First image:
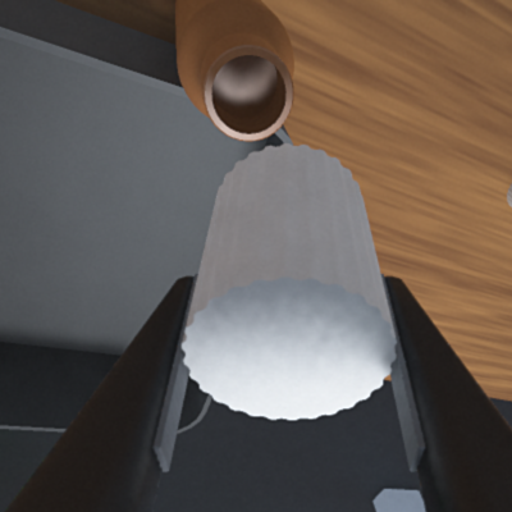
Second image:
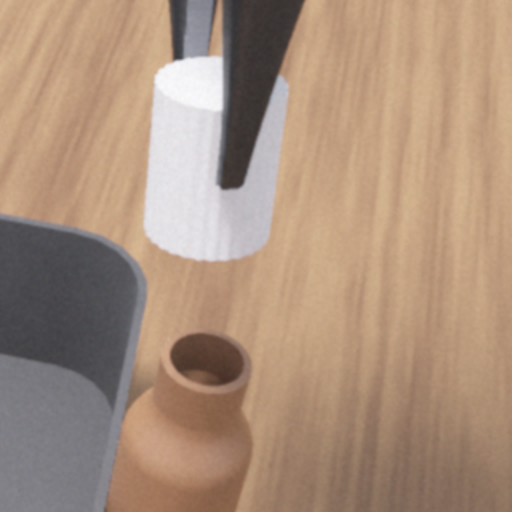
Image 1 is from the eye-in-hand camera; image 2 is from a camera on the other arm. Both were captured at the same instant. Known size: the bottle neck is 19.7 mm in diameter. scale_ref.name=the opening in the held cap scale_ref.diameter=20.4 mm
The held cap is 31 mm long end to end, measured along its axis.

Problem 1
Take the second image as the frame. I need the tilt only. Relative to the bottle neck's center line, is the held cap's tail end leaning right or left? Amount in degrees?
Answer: 6 deg left
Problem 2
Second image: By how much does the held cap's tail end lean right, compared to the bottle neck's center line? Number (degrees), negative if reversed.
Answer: -6
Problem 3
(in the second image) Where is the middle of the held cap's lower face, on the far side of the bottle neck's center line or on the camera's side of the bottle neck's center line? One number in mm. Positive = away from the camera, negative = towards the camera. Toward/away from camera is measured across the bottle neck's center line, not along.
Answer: -4.3
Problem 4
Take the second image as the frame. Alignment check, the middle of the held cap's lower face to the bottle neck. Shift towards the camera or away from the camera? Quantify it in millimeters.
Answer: 4.3 mm away
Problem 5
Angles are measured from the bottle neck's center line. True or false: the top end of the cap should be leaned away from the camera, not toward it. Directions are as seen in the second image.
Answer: False
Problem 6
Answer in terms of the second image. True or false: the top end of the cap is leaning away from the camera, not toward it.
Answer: True
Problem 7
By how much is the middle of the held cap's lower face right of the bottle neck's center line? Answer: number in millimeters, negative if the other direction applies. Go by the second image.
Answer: -6.3
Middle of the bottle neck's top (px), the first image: (249, 96)
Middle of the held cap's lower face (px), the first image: (289, 215)
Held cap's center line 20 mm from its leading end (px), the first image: (289, 296)
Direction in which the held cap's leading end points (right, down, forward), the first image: [0.00, -0.67, 0.74]
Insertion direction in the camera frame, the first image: [-0.19, -0.64, 0.75]
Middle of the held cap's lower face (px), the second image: (206, 229)
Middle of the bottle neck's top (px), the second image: (207, 359)
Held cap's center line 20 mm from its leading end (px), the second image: (215, 136)
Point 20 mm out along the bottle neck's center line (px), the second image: (224, 291)
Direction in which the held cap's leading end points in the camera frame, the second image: [0.00, 0.84, 0.55]
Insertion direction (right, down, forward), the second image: [-0.05, 0.72, 0.69]
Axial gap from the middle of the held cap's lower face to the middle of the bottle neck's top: 38.4 mm
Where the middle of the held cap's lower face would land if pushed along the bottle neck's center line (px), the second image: (174, 365)
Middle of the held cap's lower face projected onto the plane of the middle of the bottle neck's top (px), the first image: (257, 131)
